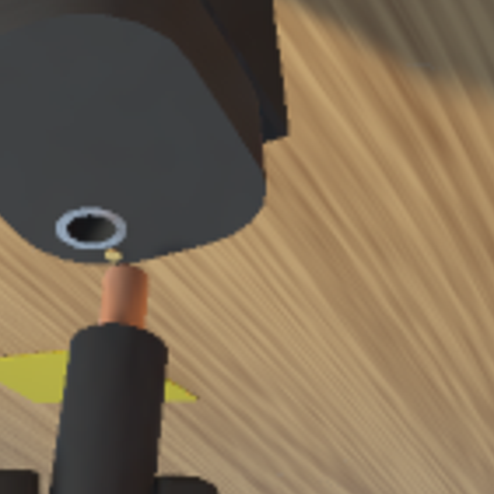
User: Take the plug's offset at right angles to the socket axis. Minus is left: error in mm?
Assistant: 4.4 mm
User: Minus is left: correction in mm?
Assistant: -4.4 mm
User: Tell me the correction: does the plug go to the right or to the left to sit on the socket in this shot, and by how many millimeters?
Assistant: To the left, 4.4 millimeters
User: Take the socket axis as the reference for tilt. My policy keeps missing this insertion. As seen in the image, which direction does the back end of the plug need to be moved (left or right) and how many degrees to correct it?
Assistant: Right, 5 degrees
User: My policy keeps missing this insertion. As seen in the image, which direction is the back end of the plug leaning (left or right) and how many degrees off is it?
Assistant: Left, 5 degrees
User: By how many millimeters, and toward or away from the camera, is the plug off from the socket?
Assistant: 3.7 mm away from the camera.
